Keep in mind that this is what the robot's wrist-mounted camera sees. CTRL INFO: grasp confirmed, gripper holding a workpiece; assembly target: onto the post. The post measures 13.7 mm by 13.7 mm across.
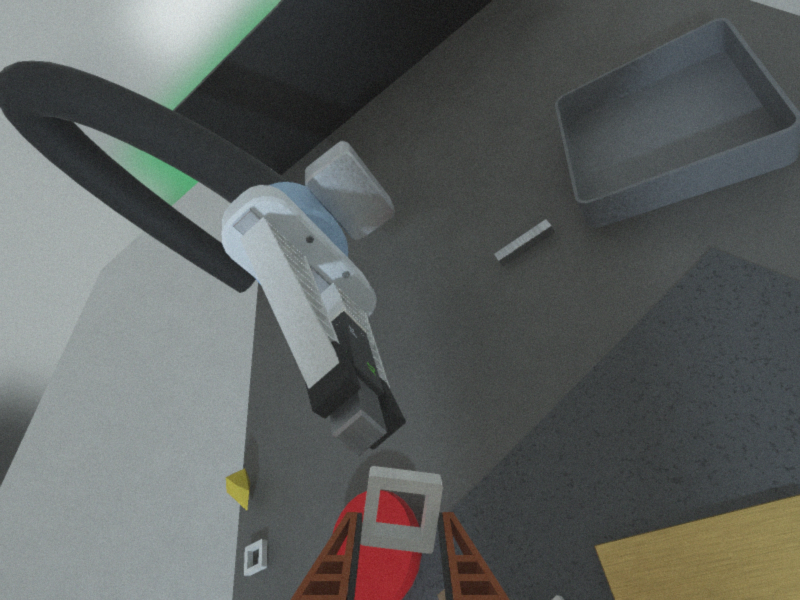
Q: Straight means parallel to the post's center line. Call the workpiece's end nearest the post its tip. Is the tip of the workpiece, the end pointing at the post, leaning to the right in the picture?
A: Yes
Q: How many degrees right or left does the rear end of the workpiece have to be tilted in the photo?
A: 8.3° right.
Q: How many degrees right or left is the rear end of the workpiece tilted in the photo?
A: 8.3° left.
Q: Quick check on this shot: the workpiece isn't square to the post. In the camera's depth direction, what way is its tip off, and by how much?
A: Away from the camera, 14.5°
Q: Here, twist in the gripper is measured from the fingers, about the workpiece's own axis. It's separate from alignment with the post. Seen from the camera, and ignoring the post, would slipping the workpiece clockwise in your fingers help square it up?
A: No
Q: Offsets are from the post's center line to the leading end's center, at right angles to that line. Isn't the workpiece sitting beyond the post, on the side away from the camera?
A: Yes
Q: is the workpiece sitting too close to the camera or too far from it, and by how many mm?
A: too far from the camera, 11.0 mm
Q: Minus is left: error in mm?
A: 8.3 mm
